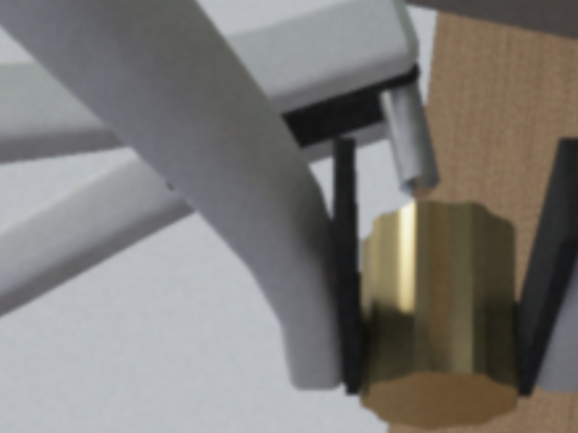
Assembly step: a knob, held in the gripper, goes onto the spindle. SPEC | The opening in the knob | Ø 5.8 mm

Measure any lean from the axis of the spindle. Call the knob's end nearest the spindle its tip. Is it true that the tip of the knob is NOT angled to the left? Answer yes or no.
yes

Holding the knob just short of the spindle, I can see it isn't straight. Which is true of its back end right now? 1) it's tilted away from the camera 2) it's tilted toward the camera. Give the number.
2

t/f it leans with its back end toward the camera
true

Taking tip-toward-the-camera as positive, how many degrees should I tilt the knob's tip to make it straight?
7 degrees

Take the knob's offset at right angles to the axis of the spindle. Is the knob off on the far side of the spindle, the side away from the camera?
No
